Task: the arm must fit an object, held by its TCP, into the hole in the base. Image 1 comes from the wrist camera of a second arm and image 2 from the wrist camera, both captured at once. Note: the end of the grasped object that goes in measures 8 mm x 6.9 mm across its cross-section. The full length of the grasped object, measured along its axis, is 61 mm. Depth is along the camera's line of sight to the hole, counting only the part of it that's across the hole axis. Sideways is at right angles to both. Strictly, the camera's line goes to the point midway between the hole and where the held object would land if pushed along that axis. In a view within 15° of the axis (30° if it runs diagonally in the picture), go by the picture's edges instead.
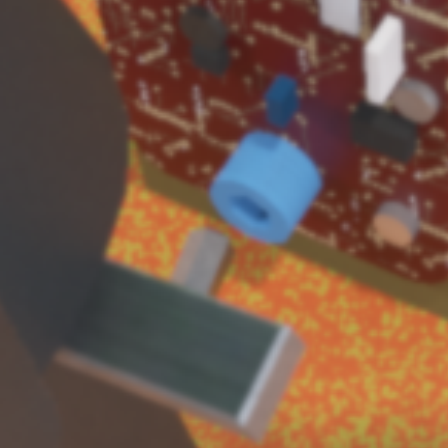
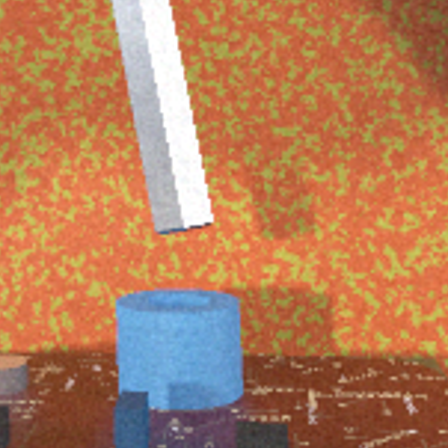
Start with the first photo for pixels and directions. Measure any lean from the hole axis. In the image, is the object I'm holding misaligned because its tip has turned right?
No

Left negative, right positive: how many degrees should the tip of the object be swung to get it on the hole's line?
11.2°

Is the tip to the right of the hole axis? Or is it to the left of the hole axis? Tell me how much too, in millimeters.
Left, 2.3 mm

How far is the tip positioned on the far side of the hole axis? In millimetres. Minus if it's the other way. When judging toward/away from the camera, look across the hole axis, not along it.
-1.8

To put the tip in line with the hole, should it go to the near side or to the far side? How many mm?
Far side, 1.8 mm
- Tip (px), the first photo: (213, 238)
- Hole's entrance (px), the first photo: (249, 212)
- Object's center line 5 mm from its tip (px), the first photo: (203, 265)
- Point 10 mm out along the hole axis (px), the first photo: (218, 257)
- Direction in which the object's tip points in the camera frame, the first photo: [0.30, -0.89, 0.34]
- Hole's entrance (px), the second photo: (177, 300)
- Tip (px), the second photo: (184, 230)
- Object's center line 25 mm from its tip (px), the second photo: (145, 28)
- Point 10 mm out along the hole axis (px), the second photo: (174, 216)
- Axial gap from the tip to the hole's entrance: 8.7 mm
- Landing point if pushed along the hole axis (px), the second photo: (187, 304)
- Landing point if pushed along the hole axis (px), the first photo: (240, 199)
